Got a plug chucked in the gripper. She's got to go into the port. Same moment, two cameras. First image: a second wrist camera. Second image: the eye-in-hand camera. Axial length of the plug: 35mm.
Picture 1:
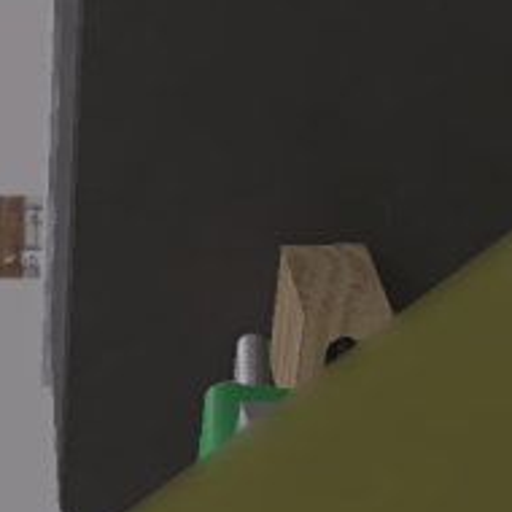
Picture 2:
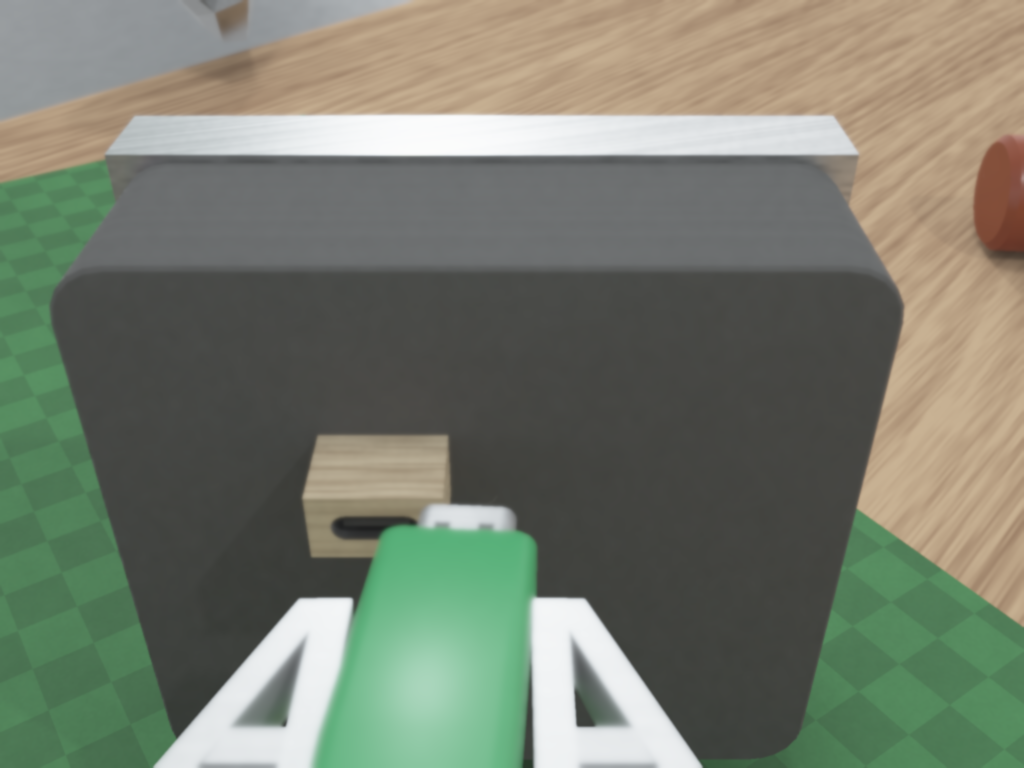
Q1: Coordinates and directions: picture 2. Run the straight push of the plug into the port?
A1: No. Swing the plug's tail end 5° to the right and 9° further from the camera, pivoting on its tip. Move the plug 8.4 mm to the left and 11.8 mm further from the camera. Then push it straight in.
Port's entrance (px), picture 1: (340, 377)
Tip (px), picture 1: (250, 371)
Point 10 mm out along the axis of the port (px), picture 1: (368, 463)
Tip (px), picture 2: (468, 516)
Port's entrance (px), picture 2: (375, 528)
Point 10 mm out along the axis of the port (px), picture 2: (364, 602)
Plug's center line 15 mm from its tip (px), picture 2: (446, 628)
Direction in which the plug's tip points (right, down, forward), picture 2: [0.07, -0.43, 0.90]
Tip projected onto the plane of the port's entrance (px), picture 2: (472, 444)
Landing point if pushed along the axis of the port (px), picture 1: (230, 288)
